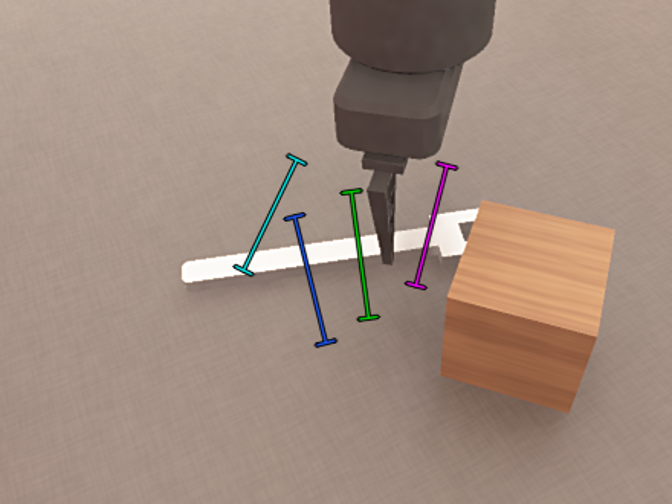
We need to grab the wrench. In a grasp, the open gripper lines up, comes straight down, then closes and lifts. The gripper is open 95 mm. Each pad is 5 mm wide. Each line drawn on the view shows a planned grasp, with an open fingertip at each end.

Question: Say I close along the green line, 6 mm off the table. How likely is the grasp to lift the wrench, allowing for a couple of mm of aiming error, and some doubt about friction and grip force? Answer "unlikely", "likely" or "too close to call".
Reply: likely
